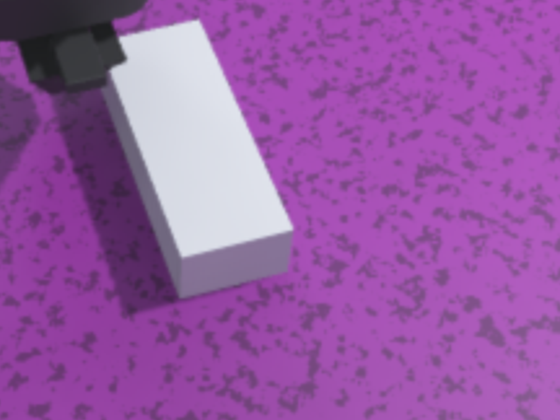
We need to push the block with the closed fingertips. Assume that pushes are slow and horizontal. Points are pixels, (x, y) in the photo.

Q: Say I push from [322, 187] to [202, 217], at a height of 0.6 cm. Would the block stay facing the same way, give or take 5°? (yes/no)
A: no
